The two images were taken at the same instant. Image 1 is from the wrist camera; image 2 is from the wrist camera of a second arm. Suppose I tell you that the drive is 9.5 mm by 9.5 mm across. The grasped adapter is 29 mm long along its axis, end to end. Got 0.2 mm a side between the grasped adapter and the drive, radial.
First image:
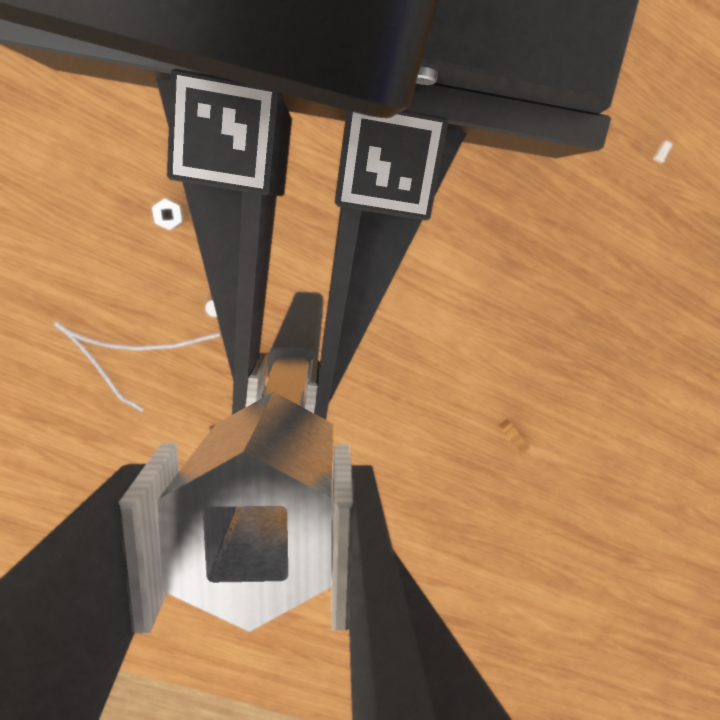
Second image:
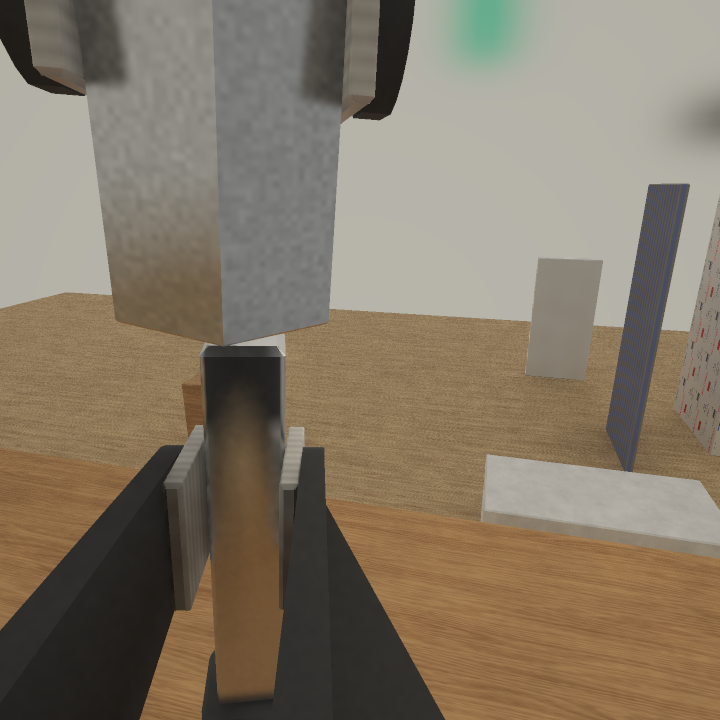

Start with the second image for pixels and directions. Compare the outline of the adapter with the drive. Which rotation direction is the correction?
Clockwise

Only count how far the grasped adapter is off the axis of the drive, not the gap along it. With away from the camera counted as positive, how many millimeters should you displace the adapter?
3.7 mm

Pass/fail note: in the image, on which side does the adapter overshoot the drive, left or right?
Left

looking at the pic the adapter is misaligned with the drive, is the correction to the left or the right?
to the right

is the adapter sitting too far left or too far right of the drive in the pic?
too far left

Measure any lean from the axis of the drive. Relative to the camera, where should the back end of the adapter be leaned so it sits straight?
Away from the camera

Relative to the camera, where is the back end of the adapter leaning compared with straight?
Toward the camera
